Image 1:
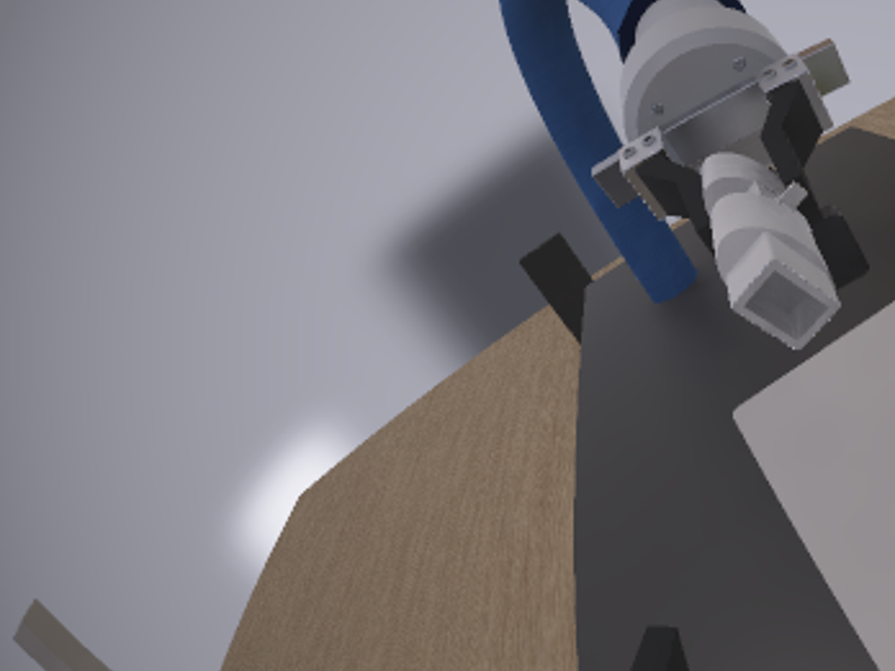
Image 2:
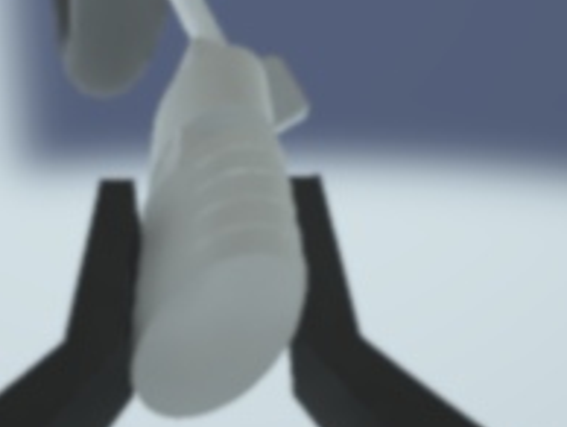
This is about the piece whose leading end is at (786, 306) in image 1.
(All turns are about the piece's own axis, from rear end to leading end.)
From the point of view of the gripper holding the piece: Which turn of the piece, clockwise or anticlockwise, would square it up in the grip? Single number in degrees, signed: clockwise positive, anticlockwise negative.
-23
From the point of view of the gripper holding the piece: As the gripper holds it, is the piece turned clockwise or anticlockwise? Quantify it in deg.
23° clockwise
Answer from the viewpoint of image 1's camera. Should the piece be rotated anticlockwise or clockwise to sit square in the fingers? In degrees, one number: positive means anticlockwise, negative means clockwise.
-23
